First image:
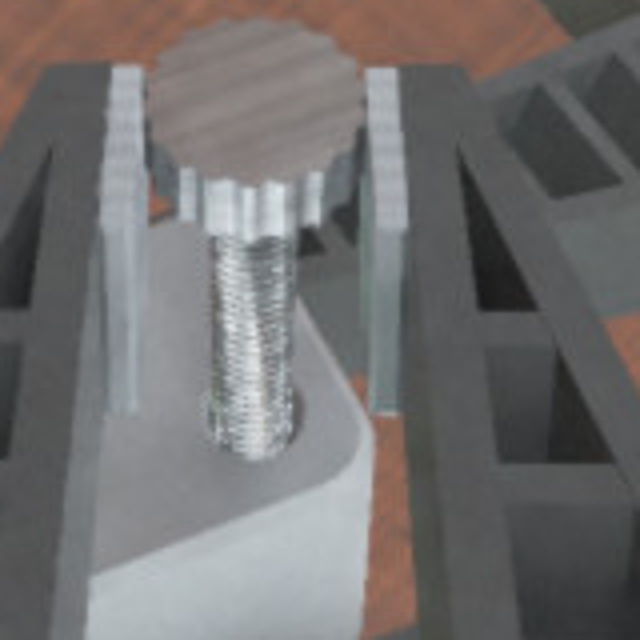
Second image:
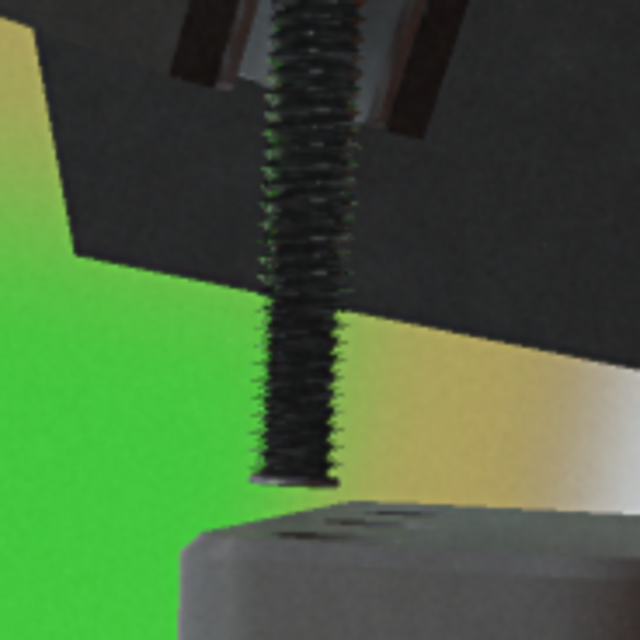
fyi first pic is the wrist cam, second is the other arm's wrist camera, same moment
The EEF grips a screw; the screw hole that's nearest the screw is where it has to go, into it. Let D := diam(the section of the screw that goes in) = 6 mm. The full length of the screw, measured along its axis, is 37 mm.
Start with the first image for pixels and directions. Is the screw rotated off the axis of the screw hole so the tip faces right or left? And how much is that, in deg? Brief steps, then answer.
Tip at (252, 427)
30 mm back along its center line: (253, 170)
If it were straight, that would be at (253, 176)
The difference has a component of 0.8 px right
At about 15.43 px/mm, that's 0.8 / 15.43 = 0.1 mm
Its rear end leans asin(0.1 / 30) = 0° that way
Answer: 0°
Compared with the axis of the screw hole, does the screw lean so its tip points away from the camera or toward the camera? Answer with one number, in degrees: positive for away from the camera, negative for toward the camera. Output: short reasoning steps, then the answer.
Tip at (252, 427)
30 mm back along its center line: (253, 170)
If it were straight, that would be at (253, 176)
The difference has a component of 5.7 px away from the camera
At about 12.06 px/mm, that's 5.7 / 12.06 = 0.5 mm
Its rear end leans asin(0.5 / 30) = 1° that way, so its tip points toward the camera
Answer: -1
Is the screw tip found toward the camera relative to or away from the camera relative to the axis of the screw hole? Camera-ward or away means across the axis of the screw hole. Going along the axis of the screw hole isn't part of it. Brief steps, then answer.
The first image: tip at (252, 427), screw hole at (252, 411)
The second image: tip at (294, 485), screw hole at (336, 537)
Let g be the gap along the axis, d the offset away from the first image's camera, and s the offset to the right in the first image
s ≈ -0.1 mm
In the first image it looks -1.2 mm out along the axis: 0.55 g + 0.84 d = -1.2
In the second image it looks 3.1 mm out along the axis: 1.0 g - 0.03 d - 0.04 s = 3.1
Solving: g = 3.0 mm, d = -3.4 mm
Answer: toward
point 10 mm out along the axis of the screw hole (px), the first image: (253, 336)
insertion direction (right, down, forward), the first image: [0.02, 0.62, 0.78]
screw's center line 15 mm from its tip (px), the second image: (306, 236)
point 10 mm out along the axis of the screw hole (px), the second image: (343, 371)
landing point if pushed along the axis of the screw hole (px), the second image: (292, 533)
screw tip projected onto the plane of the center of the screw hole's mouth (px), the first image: (252, 449)
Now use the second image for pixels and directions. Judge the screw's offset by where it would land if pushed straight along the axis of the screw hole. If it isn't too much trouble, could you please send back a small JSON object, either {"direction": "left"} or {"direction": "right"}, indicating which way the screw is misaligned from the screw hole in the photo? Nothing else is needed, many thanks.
{"direction": "left"}
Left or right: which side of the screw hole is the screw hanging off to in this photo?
left
